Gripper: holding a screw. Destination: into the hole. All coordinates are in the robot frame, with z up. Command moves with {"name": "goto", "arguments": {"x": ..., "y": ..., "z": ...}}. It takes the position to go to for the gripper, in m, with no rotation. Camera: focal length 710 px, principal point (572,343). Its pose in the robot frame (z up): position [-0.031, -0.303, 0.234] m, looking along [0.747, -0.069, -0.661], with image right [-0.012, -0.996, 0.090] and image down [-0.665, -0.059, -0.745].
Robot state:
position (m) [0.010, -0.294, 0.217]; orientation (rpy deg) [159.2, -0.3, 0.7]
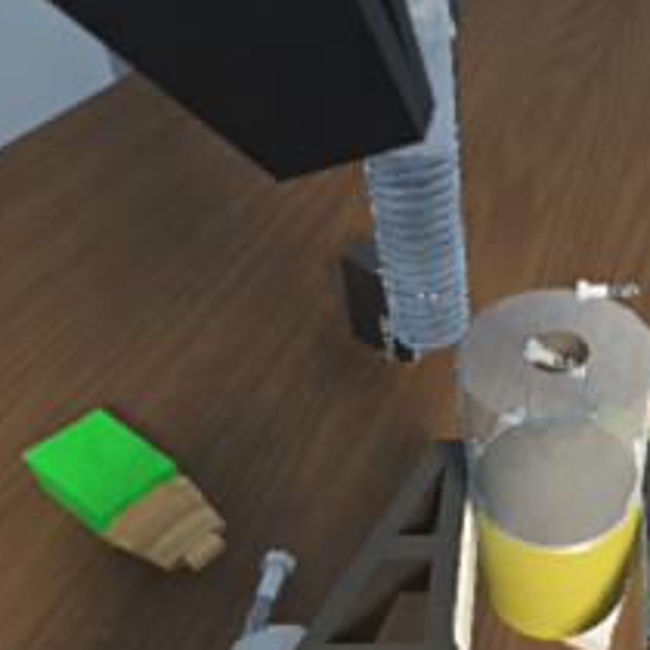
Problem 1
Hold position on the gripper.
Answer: {"name": "goto", "arguments": {"x": 0.010, "y": -0.294, "z": 0.217}}

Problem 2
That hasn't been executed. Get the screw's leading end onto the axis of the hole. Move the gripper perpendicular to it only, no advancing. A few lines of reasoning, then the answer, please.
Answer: Now at [0.010, -0.294, 0.217]
Move by [0.009, -0.010, 0.001]
x: 0.010 + 0.009 = 0.019
y: -0.294 - 0.010 = -0.304
z: 0.217 + 0.001 = 0.218
Answer: {"name": "goto", "arguments": {"x": 0.019, "y": -0.304, "z": 0.218}}
